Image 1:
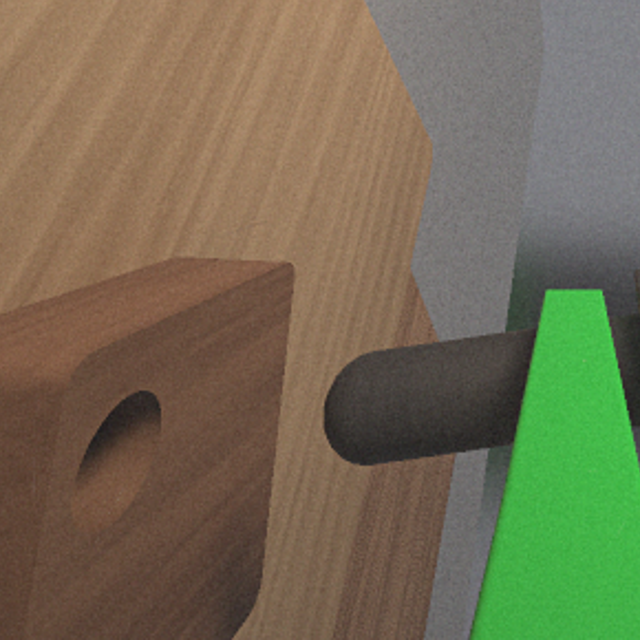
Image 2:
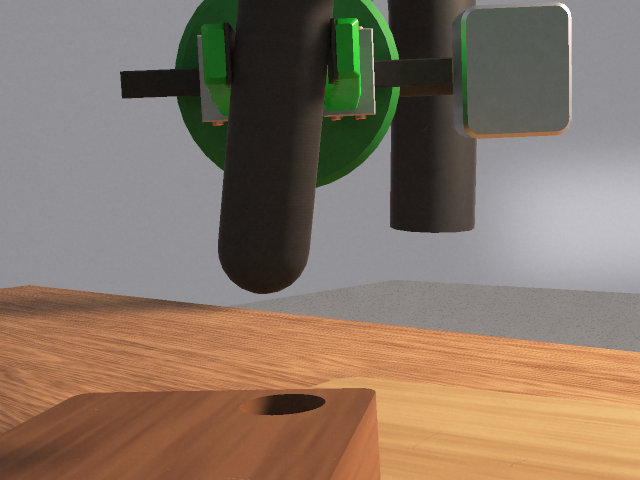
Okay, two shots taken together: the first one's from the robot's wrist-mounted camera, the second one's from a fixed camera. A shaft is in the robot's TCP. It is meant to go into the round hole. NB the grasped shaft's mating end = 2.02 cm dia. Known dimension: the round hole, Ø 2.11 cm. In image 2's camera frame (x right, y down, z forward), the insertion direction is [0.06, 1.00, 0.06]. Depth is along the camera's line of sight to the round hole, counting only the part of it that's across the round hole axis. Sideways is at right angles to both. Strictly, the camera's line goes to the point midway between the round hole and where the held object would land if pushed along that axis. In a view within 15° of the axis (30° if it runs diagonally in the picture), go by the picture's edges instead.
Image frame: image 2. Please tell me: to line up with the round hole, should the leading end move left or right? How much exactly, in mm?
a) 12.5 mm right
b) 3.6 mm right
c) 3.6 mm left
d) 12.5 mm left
b

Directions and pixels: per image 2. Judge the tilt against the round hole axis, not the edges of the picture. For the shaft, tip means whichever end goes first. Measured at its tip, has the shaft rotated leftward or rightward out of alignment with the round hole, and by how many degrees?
Leftward, 8.7°

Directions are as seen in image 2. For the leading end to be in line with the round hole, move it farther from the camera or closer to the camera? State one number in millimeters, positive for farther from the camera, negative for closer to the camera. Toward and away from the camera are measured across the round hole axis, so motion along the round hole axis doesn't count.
+19.4

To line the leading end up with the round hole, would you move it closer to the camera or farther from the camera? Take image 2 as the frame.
Farther

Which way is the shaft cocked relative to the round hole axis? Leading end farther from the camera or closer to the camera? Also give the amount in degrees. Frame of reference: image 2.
Farther, 4.8°
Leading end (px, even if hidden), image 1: [327, 412]
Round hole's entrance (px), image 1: [120, 458]
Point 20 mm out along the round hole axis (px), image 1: [225, 466]
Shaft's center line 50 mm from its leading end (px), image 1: [563, 378]
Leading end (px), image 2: [259, 292]
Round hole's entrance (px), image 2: [282, 404]
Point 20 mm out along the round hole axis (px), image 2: [277, 322]
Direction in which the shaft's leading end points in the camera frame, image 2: [-0.10, 0.99, 0.13]
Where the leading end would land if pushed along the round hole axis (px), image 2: [268, 425]
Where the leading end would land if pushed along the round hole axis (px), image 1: [191, 403]

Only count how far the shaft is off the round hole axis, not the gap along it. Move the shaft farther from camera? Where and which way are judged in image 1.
No

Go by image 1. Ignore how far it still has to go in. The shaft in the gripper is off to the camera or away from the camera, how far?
Away from the camera, 17.3 mm.
